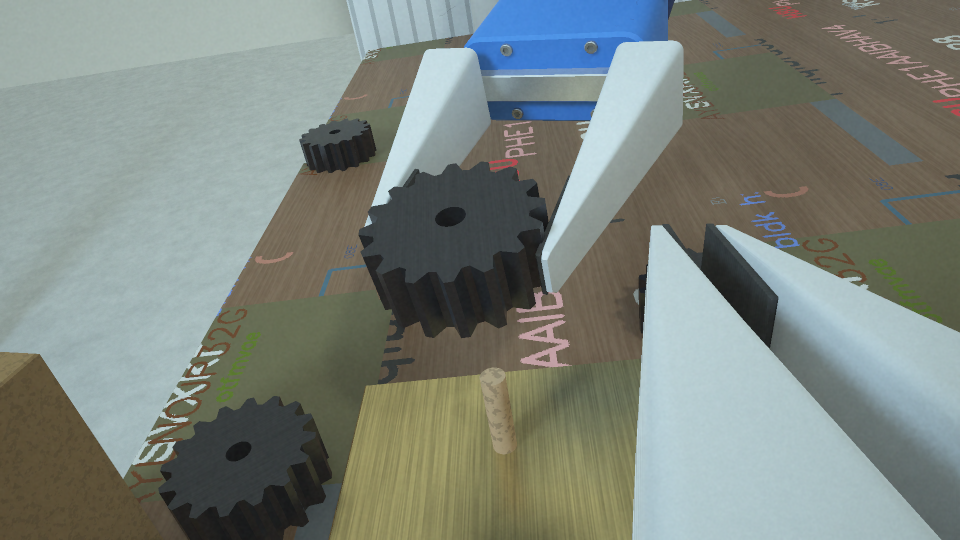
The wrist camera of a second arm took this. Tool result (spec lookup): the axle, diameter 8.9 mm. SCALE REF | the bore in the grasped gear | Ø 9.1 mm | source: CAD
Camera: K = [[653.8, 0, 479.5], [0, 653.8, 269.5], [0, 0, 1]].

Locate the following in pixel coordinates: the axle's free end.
[492, 376]

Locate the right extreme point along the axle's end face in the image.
[505, 373]

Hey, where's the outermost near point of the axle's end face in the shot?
[494, 385]

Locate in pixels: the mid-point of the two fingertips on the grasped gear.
[454, 266]

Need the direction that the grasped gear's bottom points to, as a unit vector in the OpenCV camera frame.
[0.19, 0.72, 0.66]

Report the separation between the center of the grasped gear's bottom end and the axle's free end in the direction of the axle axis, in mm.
41.6 mm

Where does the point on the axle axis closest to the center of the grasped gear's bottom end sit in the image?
[473, 275]

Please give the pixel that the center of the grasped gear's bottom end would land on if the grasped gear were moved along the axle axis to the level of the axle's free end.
[485, 371]

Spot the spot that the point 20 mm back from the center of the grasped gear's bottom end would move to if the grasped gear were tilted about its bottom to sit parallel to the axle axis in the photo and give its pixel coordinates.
[455, 214]

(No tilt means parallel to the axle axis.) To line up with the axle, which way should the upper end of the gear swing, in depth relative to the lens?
Away from the lens

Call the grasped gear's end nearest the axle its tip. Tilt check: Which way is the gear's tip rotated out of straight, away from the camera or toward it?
The tip is rotated 9° away from the camera.

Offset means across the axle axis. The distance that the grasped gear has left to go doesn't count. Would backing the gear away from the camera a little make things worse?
Yes

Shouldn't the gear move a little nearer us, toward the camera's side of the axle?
Yes

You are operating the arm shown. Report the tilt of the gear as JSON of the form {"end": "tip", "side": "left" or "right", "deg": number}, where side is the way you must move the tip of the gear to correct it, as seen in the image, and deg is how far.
{"end": "tip", "side": "left", "deg": 4}

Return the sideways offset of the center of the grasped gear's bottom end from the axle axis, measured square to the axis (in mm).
3.6 mm
